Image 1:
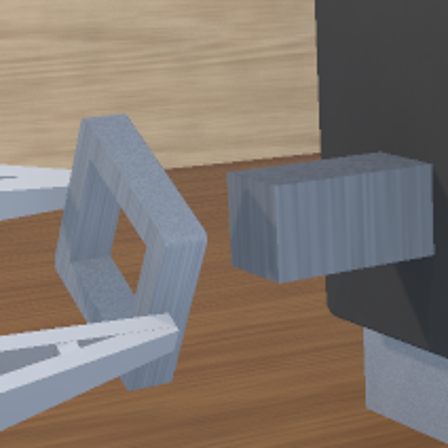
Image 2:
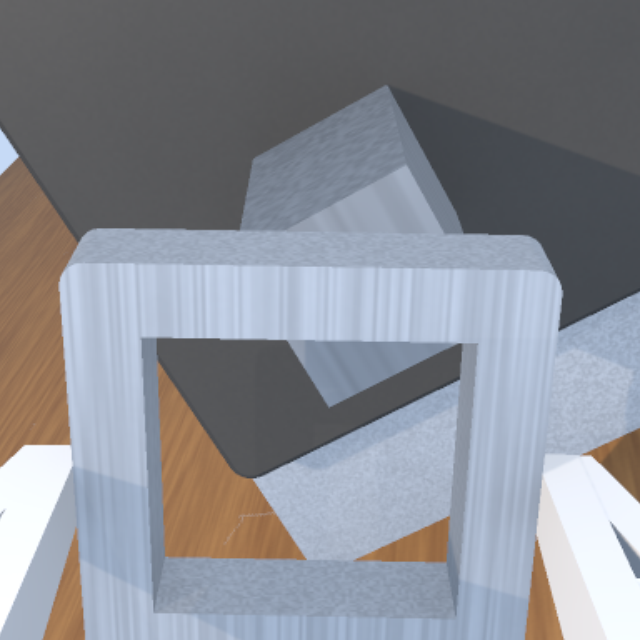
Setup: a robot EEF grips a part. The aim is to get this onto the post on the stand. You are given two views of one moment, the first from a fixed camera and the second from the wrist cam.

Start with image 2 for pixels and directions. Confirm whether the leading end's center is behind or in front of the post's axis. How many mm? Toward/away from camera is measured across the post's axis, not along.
5.9 mm behind

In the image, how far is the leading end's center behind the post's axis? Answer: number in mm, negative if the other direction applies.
5.9

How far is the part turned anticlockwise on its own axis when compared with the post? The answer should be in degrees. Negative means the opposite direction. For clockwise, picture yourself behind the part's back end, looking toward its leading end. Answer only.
-30

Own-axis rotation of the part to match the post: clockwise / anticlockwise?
anticlockwise

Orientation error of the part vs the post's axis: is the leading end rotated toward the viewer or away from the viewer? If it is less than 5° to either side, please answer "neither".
neither
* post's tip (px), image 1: (252, 227)
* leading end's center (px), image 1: (148, 248)
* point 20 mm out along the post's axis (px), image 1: (150, 243)
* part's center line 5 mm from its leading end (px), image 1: (121, 252)
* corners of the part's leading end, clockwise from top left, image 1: (124, 109), (210, 235), (171, 386), (93, 258)
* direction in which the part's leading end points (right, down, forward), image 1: [0.74, -0.13, 0.66]
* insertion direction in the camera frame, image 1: [0.74, -0.13, 0.66]
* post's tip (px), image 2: (366, 291)
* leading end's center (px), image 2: (307, 435)
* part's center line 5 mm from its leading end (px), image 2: (307, 466)
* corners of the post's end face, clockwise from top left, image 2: (234, 257), (406, 164), (494, 325), (328, 407)
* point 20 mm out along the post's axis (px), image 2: (375, 386)
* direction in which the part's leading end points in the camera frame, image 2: [0.02, -0.40, 0.92]
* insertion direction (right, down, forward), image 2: [0.02, -0.40, 0.92]
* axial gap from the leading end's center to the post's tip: 17.0 mm
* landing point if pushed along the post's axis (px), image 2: (309, 350)
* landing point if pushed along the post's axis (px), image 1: (233, 234)

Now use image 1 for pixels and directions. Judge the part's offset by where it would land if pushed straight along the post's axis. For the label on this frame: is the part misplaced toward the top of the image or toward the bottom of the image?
Bottom

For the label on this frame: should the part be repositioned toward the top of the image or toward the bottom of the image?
Top
